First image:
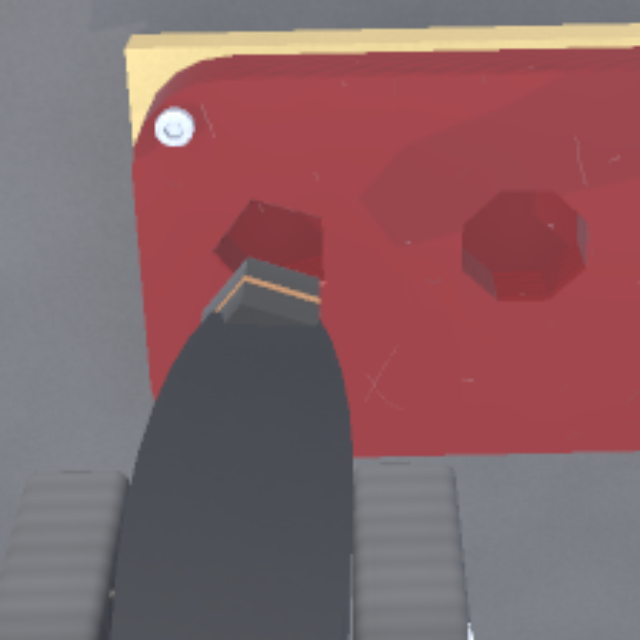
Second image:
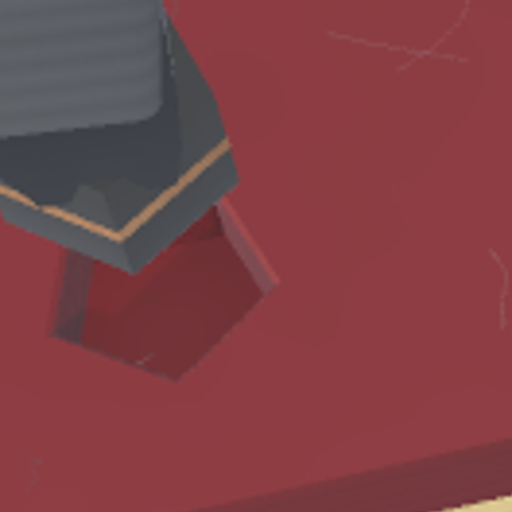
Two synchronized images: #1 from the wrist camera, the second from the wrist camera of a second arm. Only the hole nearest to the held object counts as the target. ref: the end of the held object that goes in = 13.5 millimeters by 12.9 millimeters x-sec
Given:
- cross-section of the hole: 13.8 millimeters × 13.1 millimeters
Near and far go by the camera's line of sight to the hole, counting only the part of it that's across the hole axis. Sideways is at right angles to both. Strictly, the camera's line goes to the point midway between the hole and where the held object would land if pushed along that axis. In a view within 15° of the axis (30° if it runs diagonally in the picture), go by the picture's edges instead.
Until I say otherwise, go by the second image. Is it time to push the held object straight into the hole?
Not yet. Roll the held object 2.7° anticlockwise, as seen from its rear end. Then guide it straight in.
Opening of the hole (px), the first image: (274, 252)
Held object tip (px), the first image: (268, 308)
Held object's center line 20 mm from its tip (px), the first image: (255, 425)
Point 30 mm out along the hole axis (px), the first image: (257, 412)
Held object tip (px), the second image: (120, 174)
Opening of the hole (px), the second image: (157, 275)
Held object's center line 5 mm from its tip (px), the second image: (103, 128)
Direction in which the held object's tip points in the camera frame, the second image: [0.00, 0.40, 0.91]
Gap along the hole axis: 11.9 mm
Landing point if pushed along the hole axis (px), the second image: (157, 275)
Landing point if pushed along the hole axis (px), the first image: (274, 252)
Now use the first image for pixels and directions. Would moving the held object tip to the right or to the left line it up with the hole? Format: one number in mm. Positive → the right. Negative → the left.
0.0
